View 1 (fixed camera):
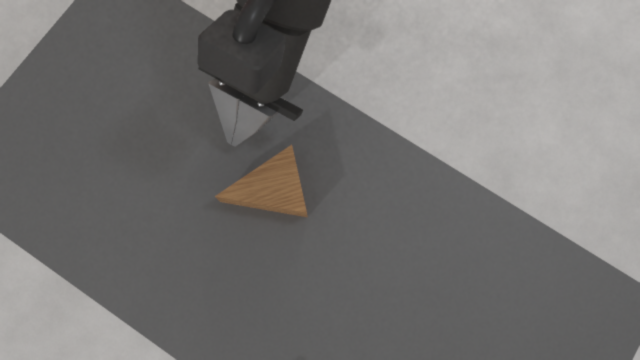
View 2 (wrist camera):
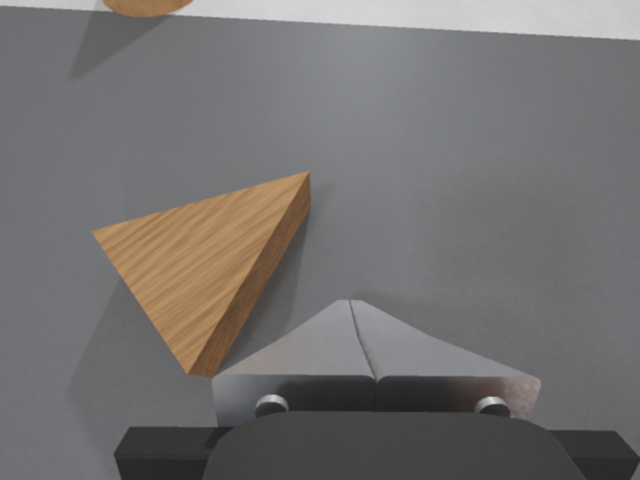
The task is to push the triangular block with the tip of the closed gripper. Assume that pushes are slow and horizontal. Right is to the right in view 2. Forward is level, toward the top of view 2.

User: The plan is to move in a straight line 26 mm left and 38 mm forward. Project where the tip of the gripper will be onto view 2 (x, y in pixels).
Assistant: (275, 205)

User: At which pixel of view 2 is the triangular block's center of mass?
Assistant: (211, 262)

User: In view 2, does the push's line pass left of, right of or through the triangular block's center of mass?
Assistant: Right of it

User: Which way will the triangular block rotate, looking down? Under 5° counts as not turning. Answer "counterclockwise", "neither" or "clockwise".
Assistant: counterclockwise

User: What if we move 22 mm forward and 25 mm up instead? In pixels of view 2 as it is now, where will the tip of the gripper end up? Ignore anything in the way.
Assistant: (353, 208)
